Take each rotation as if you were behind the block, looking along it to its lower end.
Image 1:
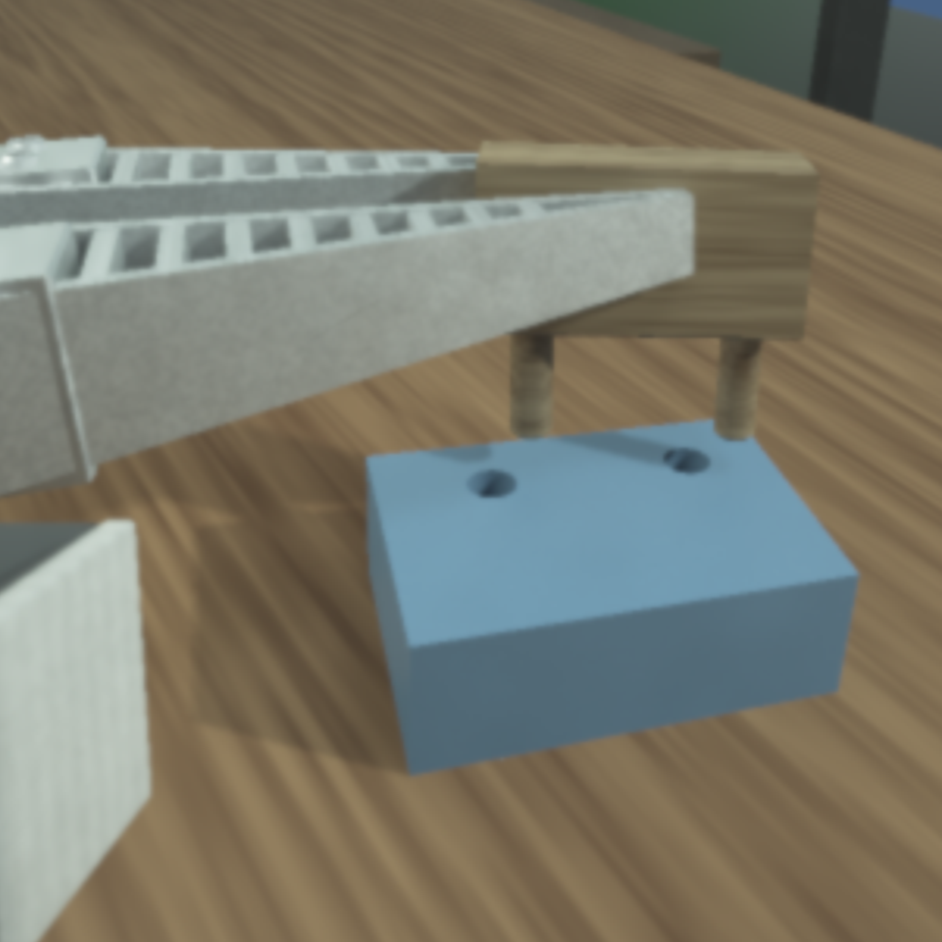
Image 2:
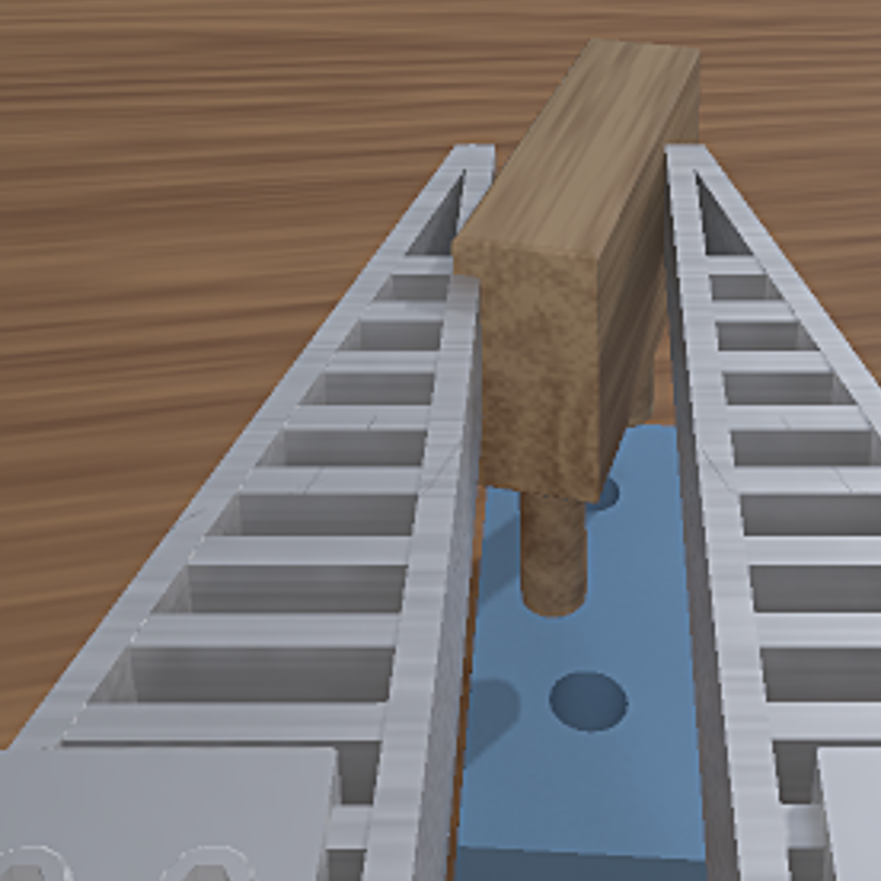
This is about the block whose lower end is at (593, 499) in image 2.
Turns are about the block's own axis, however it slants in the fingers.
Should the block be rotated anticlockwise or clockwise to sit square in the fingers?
Anticlockwise
